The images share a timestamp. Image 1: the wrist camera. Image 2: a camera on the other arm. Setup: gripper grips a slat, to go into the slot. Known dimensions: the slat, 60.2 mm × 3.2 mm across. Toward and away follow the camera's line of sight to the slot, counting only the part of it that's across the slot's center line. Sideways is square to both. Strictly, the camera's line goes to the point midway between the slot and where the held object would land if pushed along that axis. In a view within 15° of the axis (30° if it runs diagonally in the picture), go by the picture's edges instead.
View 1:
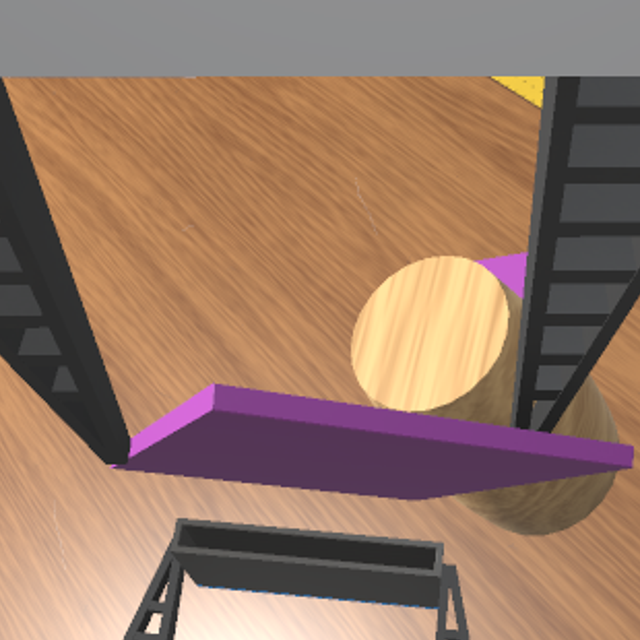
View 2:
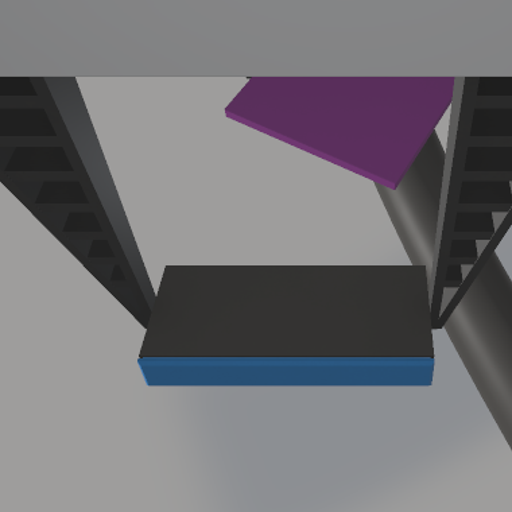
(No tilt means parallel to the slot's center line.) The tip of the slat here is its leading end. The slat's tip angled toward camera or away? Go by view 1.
away
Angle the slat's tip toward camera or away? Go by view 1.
toward
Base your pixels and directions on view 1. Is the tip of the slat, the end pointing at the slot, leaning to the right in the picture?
No
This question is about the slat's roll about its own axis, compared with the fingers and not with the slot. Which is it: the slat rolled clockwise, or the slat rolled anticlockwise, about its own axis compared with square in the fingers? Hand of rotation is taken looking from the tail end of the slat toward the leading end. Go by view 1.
Clockwise
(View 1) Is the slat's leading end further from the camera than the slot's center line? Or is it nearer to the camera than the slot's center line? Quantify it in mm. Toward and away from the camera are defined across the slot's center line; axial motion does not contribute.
Nearer, 3.3 mm
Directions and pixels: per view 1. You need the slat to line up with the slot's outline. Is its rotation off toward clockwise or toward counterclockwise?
It's off toward counterclockwise.
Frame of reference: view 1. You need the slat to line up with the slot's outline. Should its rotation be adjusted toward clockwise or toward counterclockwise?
It should be adjusted toward clockwise.
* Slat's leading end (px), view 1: [273, 477]
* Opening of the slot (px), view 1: [307, 546]
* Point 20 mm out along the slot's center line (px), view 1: [297, 519]
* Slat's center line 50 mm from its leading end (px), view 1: [378, 448]
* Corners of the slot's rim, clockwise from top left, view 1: [182, 524], [436, 548], [434, 569], [178, 545]
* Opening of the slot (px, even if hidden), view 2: [296, 278]
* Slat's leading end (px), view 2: [307, 149]
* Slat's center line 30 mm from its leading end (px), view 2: [353, 88]
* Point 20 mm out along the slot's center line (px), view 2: [301, 228]
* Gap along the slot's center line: 53.7 mm
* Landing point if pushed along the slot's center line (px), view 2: [295, 267]
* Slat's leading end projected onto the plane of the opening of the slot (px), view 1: [305, 561]
